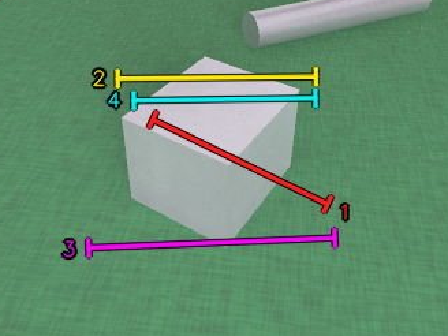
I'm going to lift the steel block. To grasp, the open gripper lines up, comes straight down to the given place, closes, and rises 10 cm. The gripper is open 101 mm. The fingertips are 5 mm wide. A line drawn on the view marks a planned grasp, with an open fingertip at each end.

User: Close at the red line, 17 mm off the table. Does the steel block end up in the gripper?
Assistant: Yes
